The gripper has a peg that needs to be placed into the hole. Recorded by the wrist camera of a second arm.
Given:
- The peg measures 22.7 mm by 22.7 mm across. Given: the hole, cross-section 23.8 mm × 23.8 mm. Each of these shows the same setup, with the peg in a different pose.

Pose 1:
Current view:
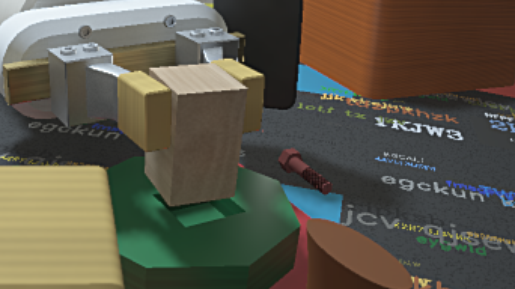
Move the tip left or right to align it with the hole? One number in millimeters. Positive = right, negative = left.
4
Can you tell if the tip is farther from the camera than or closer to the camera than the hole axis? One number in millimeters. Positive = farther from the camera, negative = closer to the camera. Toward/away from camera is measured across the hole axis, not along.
-6
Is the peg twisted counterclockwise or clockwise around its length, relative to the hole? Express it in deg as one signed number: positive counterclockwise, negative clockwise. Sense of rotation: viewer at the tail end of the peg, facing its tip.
-6
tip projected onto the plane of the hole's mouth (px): (187,210)

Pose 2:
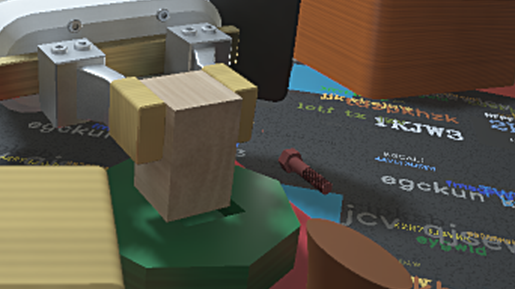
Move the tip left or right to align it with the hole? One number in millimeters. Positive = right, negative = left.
6
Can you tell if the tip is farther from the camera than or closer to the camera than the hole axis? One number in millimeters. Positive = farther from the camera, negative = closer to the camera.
-12
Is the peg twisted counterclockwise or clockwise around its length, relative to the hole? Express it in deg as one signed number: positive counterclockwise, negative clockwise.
1
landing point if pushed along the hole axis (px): (179,219)

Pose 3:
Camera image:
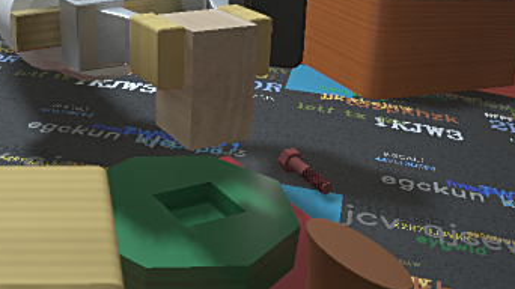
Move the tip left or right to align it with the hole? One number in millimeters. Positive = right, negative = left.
0
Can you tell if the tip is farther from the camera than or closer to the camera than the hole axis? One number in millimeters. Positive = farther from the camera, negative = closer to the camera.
0
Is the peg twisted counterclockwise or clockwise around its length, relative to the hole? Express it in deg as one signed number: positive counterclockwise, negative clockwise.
0
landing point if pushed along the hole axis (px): (198,202)

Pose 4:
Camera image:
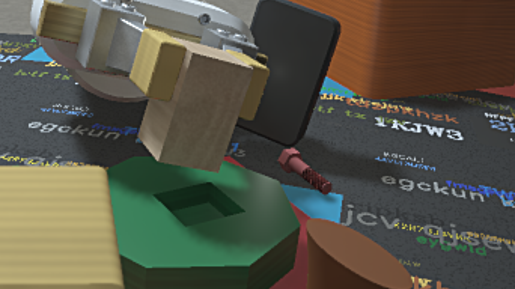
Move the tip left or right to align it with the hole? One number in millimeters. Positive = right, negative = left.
8
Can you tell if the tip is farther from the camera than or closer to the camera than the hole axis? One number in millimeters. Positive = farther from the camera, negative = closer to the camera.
8
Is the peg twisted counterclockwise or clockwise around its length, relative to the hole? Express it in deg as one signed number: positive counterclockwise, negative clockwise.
-9
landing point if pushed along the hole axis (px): (175,191)

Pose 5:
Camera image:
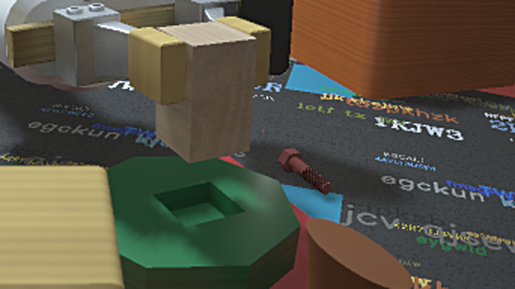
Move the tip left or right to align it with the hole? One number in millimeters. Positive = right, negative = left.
0
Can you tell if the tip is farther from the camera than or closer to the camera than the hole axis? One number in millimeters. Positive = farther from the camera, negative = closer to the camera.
0
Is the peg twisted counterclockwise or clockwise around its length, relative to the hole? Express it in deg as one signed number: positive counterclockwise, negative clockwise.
0
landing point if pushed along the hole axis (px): (198,202)

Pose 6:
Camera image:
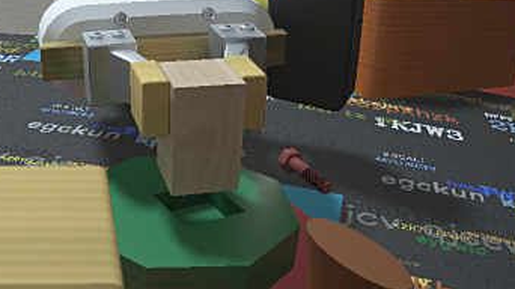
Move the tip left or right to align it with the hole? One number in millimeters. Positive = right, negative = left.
1
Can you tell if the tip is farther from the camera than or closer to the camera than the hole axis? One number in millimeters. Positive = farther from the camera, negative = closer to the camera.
2
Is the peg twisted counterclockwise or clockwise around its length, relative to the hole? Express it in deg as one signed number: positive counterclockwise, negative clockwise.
-15
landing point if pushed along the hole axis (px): (195,200)

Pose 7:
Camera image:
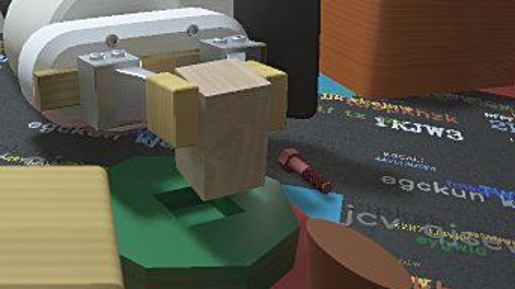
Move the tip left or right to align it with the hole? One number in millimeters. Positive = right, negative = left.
-7
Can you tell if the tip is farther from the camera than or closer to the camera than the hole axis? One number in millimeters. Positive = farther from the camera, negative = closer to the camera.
3
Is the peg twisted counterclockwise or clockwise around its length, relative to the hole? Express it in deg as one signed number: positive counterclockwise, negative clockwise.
-5
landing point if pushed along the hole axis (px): (217,199)
